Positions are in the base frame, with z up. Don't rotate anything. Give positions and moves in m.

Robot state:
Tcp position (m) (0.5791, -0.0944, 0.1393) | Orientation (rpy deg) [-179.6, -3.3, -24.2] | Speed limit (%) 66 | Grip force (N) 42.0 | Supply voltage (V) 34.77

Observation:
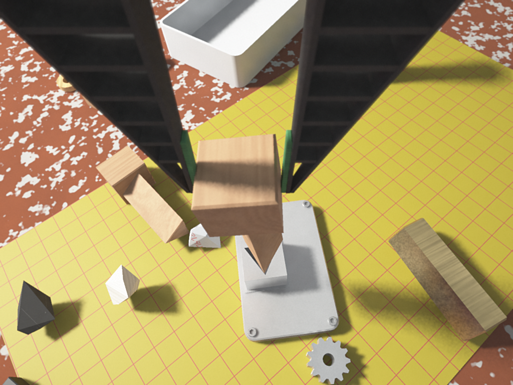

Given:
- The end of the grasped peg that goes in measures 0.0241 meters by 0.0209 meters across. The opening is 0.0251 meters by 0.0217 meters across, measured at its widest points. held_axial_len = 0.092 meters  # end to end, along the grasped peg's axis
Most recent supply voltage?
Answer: 34.77 V
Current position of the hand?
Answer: (0.5791, -0.0944, 0.1393)
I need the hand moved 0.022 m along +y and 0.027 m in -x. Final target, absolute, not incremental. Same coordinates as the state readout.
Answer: (0.5521, -0.0724, 0.1393)
